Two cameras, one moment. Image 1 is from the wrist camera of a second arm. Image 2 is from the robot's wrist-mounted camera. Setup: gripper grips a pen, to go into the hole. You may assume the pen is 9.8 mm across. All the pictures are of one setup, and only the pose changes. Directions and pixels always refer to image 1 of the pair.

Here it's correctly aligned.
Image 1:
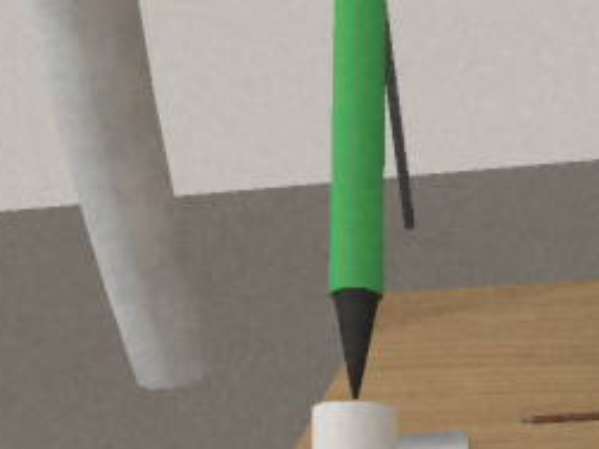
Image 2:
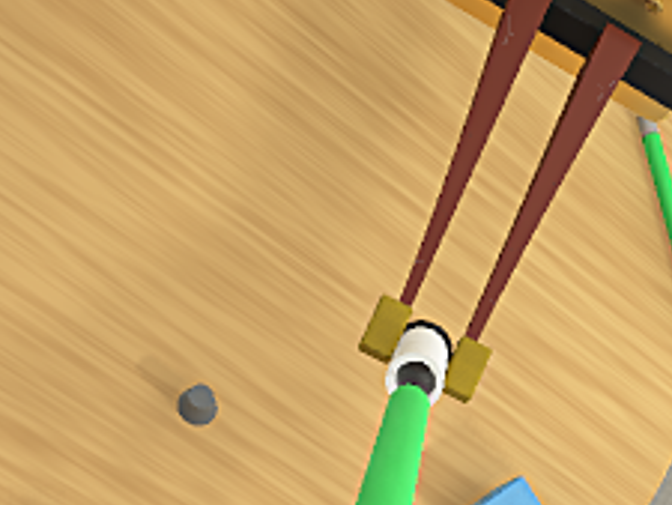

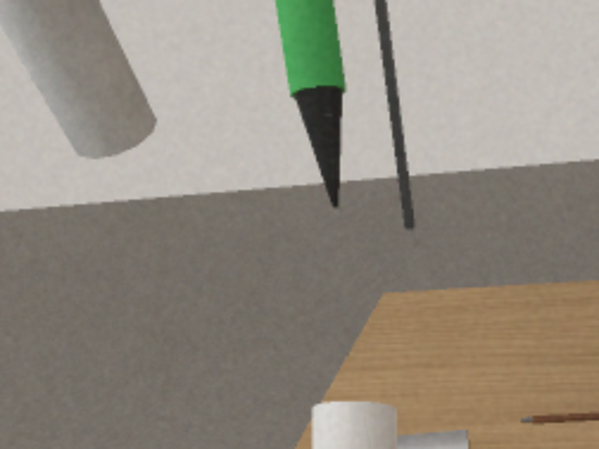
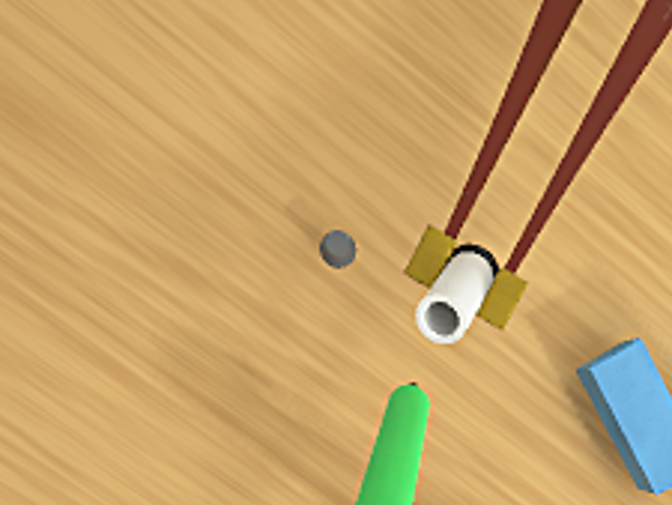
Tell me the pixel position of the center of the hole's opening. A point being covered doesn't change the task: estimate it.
(355, 409)
